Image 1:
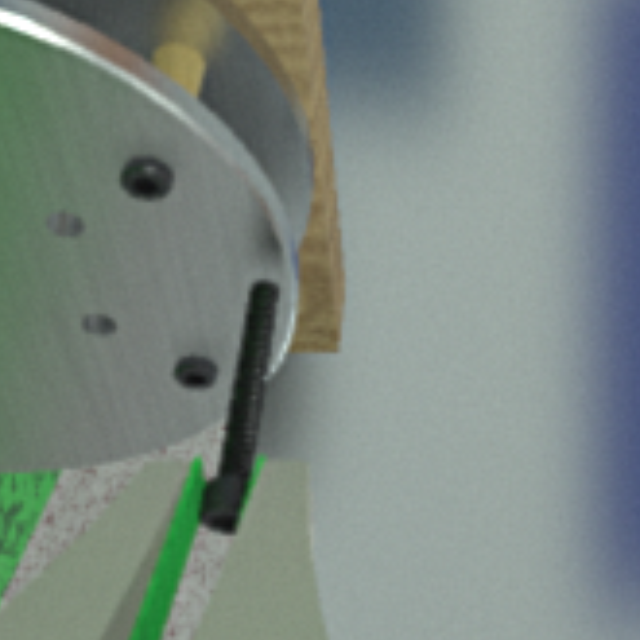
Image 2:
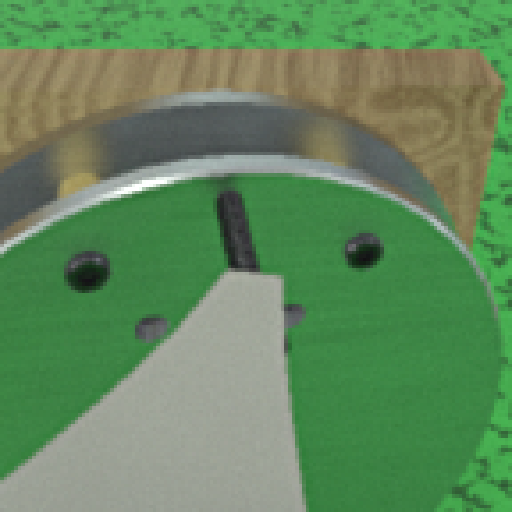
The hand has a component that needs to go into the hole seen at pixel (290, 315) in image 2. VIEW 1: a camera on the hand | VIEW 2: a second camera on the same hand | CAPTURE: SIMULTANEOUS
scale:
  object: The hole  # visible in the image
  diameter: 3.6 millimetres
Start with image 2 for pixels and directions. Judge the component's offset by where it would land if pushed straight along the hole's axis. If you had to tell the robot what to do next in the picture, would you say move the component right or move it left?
I'd say move it right.

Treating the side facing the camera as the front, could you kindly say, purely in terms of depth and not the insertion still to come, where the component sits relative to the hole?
In front of it
